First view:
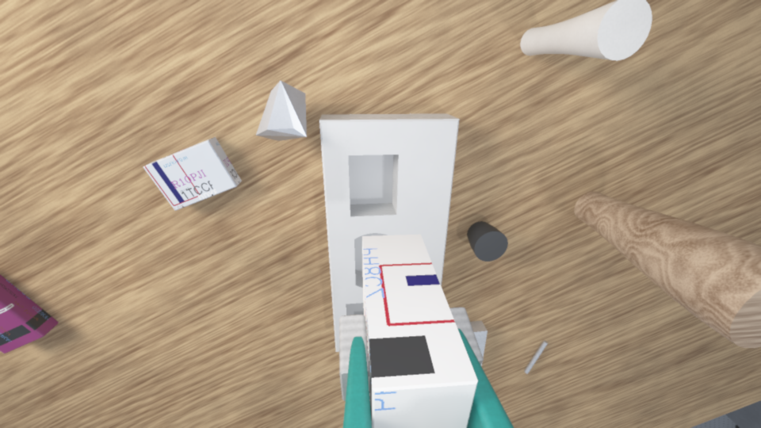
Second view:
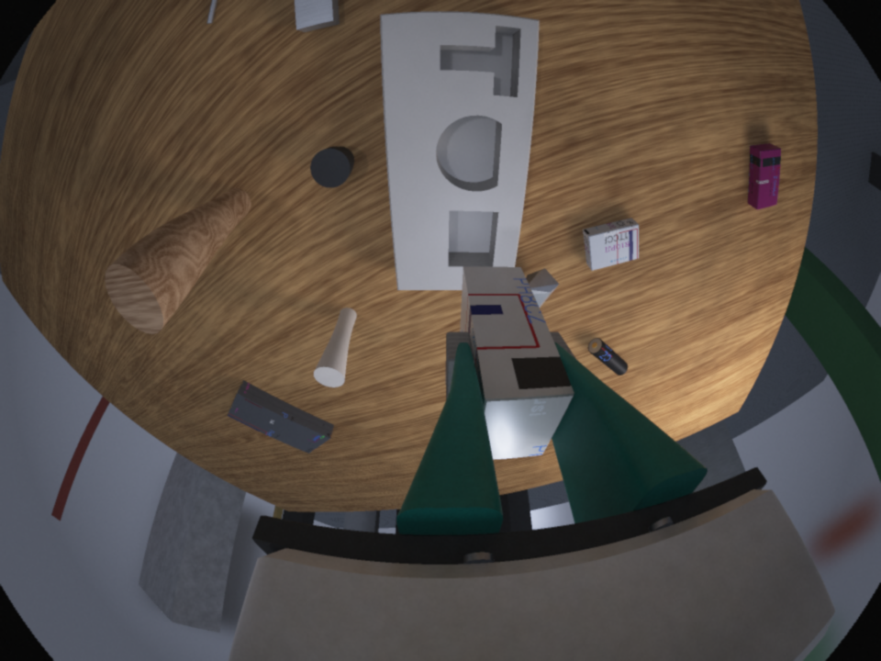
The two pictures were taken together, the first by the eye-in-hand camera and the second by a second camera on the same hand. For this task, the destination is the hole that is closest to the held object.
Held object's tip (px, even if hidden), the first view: [390, 268]
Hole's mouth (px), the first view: [373, 186]
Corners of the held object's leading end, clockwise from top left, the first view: [363, 236], [419, 234], [414, 297], [364, 299]
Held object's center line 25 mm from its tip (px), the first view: [398, 309]
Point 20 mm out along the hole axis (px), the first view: [376, 197]
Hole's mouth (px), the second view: [472, 240]
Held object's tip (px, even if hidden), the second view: [488, 300]
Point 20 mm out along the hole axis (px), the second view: [475, 254]
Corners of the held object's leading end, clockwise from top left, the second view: [464, 267], [519, 267], [508, 328], [460, 329]
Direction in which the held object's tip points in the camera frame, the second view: [-0.03, -0.66, 0.75]
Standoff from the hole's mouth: 79.4 mm
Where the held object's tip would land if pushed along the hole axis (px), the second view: [473, 226]
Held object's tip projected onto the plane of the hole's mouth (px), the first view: [373, 200]
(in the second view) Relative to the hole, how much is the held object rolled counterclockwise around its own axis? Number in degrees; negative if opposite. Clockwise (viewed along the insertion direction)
0.0
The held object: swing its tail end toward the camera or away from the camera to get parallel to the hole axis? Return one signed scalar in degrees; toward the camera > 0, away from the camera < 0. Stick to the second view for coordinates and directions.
-1.9
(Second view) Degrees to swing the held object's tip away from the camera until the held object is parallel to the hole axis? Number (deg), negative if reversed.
-1.9
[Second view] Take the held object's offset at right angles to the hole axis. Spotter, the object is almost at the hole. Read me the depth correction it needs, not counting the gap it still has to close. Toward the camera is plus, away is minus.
-9.7 mm
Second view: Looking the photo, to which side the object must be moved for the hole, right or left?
Left
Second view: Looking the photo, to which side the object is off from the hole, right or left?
Right
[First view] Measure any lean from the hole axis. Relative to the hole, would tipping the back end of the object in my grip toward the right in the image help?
Yes
